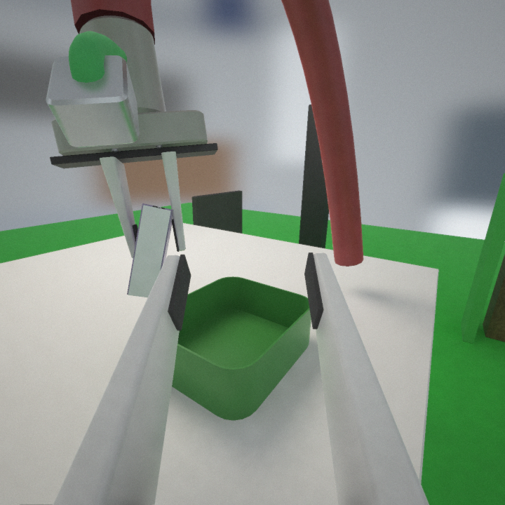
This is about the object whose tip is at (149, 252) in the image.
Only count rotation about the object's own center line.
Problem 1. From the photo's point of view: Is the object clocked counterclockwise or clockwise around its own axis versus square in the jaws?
Clockwise
